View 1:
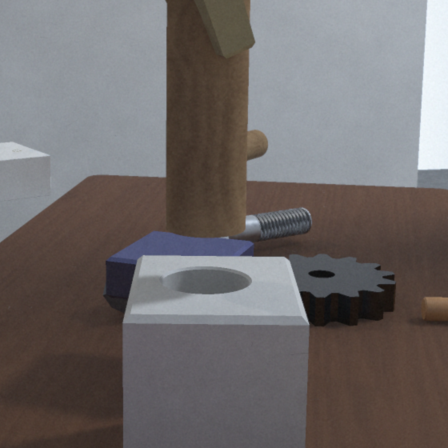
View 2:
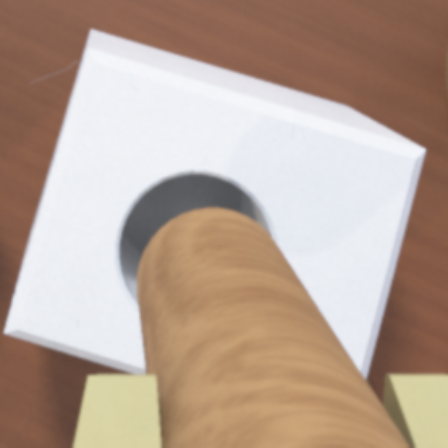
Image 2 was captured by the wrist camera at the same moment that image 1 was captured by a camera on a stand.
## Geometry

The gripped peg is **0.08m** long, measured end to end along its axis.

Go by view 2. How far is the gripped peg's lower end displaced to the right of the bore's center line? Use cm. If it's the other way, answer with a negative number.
0.06
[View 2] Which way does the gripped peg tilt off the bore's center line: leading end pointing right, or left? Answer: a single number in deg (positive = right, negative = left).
0
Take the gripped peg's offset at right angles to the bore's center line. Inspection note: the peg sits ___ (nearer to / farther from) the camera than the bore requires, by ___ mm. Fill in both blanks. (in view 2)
Farther from, 0.6 mm
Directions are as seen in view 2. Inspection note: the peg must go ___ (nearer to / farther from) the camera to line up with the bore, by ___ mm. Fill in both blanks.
Nearer to, 0.6 mm
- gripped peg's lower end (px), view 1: (205, 227)
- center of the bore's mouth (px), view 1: (205, 279)
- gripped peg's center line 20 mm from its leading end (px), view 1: (206, 140)
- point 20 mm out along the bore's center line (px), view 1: (206, 195)
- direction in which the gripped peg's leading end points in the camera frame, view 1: [-0.01, 0.98, 0.20]
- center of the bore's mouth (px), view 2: (196, 254)
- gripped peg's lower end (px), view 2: (213, 286)
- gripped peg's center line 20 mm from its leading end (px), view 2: (235, 348)
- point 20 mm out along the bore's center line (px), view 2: (213, 303)
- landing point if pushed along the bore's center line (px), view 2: (202, 257)
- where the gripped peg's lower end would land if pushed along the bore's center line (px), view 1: (205, 280)
